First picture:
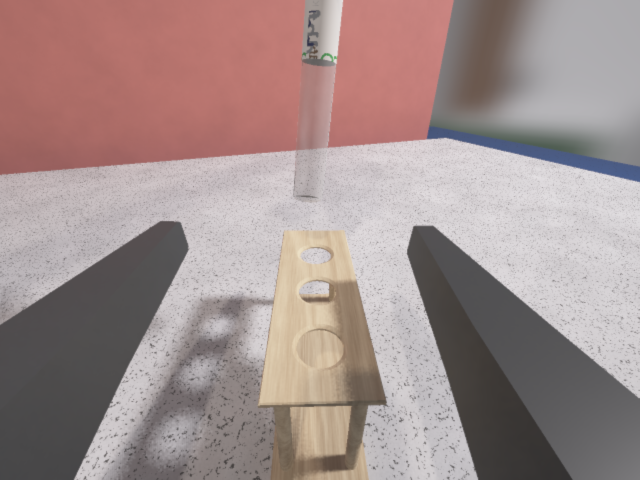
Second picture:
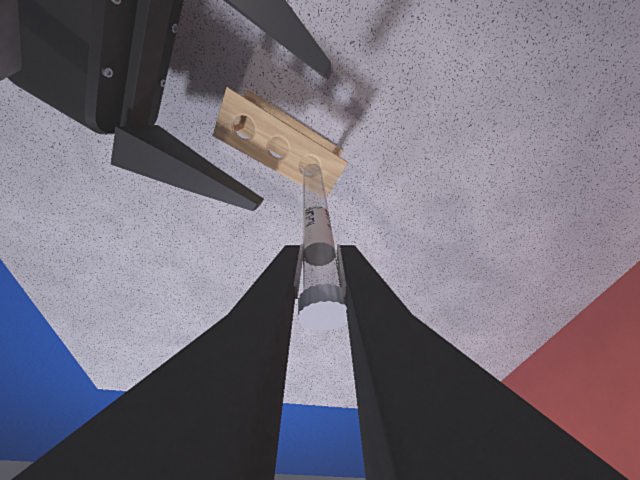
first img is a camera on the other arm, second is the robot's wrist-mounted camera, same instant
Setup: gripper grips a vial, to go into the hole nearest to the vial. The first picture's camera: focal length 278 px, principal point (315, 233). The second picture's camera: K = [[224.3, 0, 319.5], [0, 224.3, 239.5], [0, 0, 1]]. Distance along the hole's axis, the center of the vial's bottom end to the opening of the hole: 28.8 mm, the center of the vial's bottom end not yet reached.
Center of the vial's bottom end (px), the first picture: (307, 198)
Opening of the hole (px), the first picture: (315, 253)
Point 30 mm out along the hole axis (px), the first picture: (316, 197)
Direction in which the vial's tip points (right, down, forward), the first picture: [-0.09, 0.92, 0.37]
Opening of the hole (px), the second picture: (310, 166)
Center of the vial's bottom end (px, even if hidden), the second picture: (312, 172)
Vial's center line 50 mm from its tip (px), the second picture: (315, 213)
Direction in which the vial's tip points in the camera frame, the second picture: [-0.06, -0.64, 0.76]
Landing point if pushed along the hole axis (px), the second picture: (313, 162)
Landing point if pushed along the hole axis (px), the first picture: (307, 252)

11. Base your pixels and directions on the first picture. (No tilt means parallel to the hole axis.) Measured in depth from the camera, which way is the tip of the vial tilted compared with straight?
Toward the camera

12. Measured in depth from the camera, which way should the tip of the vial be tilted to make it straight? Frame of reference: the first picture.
Away from the camera

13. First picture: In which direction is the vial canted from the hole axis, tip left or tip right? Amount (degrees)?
Left, 5°

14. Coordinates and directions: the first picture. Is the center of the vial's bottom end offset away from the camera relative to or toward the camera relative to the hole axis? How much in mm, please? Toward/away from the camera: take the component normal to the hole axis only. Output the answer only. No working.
Away, 1.0 mm

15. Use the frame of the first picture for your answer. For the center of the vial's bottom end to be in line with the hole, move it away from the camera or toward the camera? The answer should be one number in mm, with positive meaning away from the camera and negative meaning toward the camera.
-1.0

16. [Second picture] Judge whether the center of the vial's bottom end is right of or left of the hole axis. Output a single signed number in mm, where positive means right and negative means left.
+2.8

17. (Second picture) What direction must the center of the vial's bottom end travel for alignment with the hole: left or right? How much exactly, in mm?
Left, 2.8 mm

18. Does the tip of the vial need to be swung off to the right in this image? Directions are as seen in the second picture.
Yes.

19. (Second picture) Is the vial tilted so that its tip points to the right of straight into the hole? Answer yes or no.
no
